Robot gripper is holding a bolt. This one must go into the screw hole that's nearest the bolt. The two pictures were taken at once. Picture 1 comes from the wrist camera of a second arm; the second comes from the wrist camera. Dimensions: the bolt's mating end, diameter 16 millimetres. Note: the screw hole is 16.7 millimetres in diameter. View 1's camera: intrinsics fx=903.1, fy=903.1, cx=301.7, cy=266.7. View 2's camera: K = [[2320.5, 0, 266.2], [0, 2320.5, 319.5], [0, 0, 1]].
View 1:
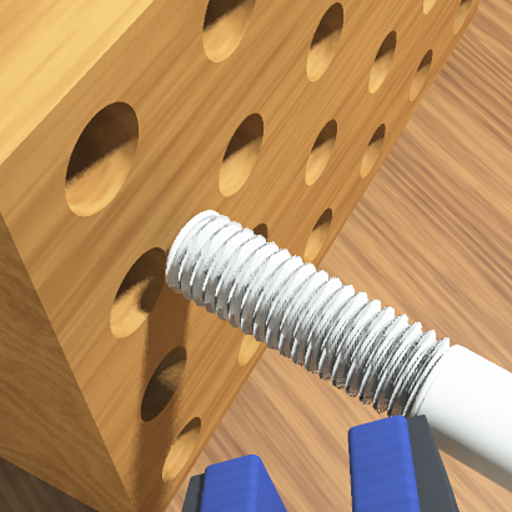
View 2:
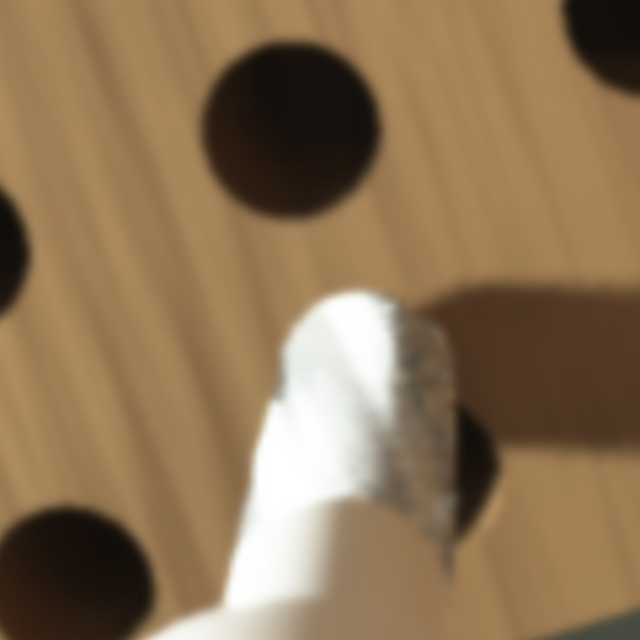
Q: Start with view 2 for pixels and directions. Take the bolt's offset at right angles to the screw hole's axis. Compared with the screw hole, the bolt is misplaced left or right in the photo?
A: Left
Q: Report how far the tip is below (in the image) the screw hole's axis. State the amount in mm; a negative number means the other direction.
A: -11
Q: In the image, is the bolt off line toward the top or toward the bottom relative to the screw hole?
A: Toward the top
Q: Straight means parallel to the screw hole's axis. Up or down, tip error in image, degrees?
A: Up 7°
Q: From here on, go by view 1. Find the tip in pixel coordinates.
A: (192, 249)
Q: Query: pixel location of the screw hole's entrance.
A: (139, 292)
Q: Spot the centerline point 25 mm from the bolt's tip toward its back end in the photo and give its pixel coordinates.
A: (310, 317)
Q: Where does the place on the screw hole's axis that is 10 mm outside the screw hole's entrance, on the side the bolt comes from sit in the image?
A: (190, 317)
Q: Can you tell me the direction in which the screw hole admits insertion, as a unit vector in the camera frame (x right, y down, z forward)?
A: [-0.88, -0.39, 0.25]
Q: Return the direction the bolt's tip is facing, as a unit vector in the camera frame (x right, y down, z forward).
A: [-0.82, -0.45, 0.35]
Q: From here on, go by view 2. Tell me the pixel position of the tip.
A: (368, 371)
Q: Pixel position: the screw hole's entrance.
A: (412, 479)
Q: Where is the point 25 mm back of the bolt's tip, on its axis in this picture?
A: (356, 472)
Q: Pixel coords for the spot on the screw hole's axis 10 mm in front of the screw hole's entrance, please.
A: (411, 507)
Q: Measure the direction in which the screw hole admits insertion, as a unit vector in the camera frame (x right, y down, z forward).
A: [0.08, -0.18, 0.98]
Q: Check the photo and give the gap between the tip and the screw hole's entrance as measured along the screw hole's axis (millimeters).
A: 3
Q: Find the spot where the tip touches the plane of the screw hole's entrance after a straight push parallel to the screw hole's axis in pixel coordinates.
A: (369, 364)
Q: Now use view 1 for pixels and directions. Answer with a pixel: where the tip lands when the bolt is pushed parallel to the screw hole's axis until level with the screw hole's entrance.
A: (176, 242)
